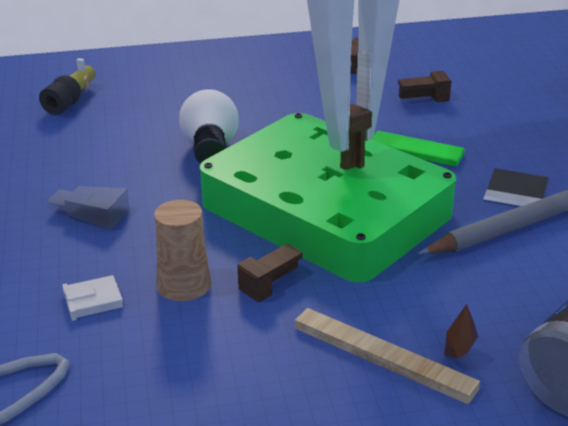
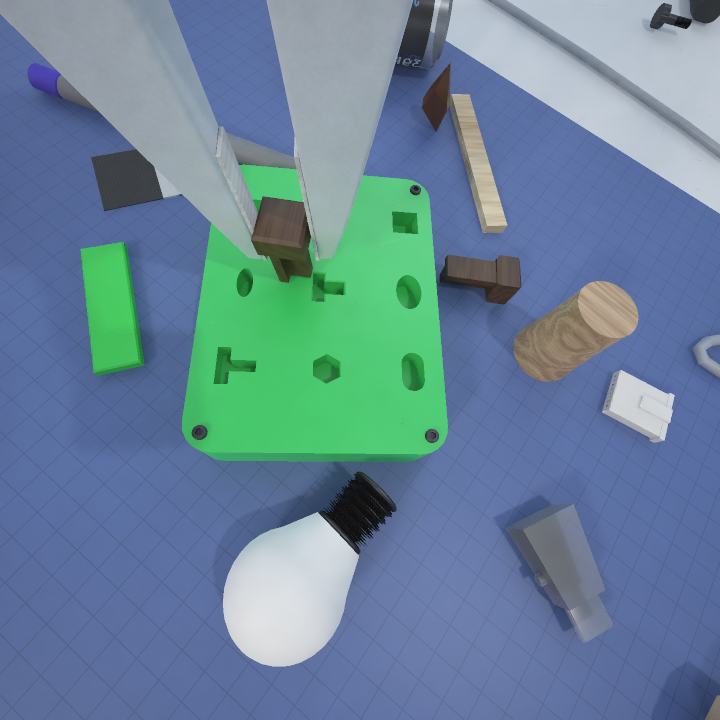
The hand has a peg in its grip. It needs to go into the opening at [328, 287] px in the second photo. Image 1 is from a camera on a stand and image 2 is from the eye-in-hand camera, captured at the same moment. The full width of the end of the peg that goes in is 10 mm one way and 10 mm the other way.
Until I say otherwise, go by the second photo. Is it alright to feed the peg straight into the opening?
No. Tilt the peg's upper end 7° right and 6° away from the camera, pivoting on its tip. Turn it 10° counterclockwise, as seen from its upper end. Shift the peg 10.7 mm right and 5.0 mm towards the camera. Then push it straight in.

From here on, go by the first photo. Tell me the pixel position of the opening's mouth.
(328, 174)

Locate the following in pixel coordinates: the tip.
(350, 167)

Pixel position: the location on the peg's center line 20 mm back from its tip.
(351, 128)

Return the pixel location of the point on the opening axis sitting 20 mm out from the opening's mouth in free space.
(329, 138)

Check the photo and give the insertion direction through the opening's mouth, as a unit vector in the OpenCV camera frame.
[0.01, 0.83, 0.55]

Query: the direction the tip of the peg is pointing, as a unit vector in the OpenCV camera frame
[0.00, 0.91, 0.42]

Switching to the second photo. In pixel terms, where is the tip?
(297, 271)

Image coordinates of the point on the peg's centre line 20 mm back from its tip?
(287, 239)

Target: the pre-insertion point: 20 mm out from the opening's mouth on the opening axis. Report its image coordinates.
(332, 252)

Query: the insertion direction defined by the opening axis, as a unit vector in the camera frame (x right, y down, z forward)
[-0.12, 0.34, 0.93]

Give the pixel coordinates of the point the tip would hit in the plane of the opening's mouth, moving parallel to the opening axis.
(297, 272)

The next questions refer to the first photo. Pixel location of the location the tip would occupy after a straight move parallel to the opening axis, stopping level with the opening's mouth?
(350, 169)
